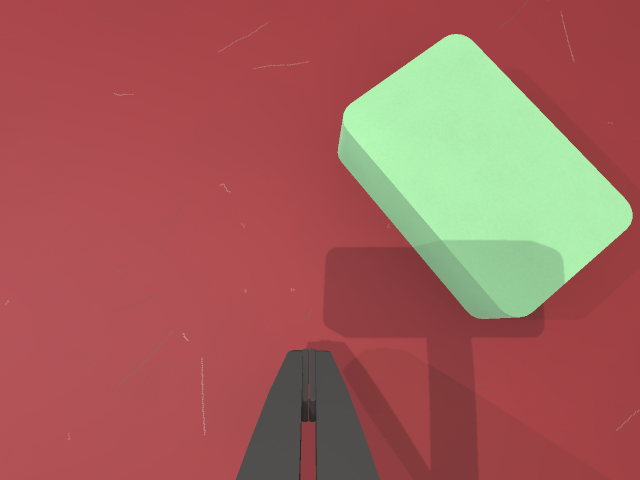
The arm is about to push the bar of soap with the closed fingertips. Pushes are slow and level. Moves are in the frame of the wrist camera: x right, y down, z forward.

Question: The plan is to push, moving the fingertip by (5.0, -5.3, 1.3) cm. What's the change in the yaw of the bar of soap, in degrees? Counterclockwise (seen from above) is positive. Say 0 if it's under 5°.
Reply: 0
